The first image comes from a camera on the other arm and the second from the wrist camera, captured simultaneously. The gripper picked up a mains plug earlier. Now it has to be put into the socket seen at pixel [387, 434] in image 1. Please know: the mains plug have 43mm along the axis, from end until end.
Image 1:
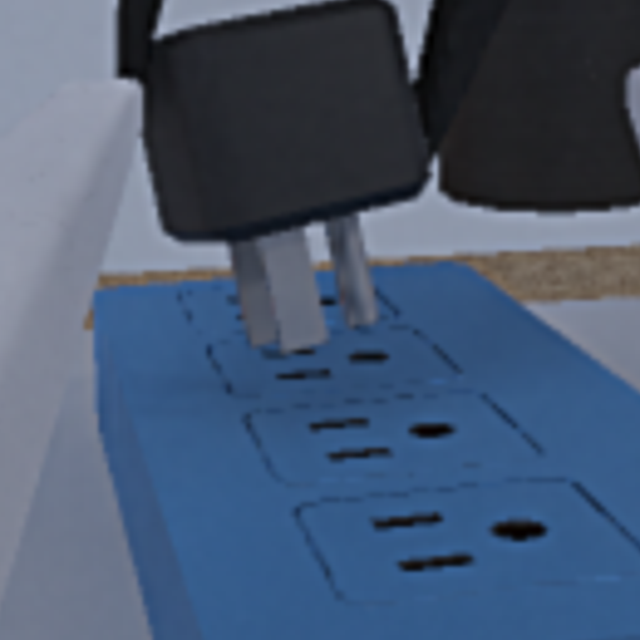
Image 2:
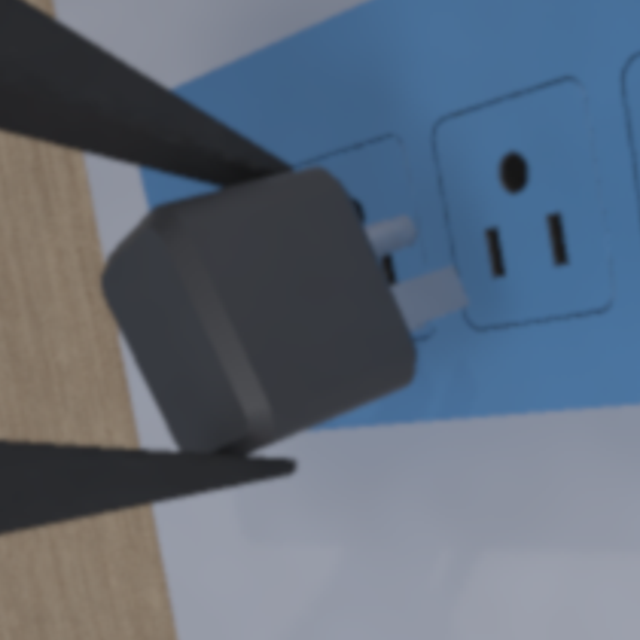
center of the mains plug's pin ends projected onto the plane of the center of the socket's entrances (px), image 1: [326, 412]
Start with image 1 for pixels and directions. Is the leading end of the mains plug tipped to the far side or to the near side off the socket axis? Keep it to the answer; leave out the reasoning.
near side
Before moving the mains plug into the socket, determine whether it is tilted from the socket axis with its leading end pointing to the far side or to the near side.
near side
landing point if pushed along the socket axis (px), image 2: [469, 261]
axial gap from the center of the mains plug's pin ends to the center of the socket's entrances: 10 mm
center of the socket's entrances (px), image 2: [519, 212]
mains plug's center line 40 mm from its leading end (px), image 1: [260, 43]
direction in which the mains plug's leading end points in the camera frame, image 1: [0.21, 0.98, 0.01]
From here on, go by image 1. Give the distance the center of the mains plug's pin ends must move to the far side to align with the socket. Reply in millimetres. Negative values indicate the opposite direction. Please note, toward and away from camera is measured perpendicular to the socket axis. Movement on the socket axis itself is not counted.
-11
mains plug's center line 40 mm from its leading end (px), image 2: [193, 344]
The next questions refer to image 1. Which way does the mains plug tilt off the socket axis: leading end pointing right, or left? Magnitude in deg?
right, 10°
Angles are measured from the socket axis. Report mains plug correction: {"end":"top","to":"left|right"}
{"end":"top","to":"right"}
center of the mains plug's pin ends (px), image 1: [323, 336]
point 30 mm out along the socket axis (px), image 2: [376, 222]
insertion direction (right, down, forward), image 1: [0.03, 0.99, 0.12]
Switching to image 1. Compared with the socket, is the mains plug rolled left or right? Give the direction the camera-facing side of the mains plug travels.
right
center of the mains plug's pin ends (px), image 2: [424, 266]
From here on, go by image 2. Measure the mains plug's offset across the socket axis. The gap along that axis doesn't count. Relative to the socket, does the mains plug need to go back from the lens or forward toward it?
Forward toward the lens, 12 mm.
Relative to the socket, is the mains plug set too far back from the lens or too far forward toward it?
Too far back from the lens, 12 mm.
